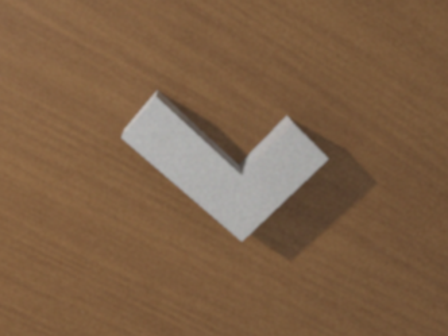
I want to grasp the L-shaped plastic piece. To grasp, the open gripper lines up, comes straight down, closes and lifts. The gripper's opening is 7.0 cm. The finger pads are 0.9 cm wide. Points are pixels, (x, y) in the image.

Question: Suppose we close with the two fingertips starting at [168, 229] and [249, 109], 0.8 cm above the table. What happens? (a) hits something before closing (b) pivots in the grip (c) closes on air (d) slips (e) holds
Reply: e
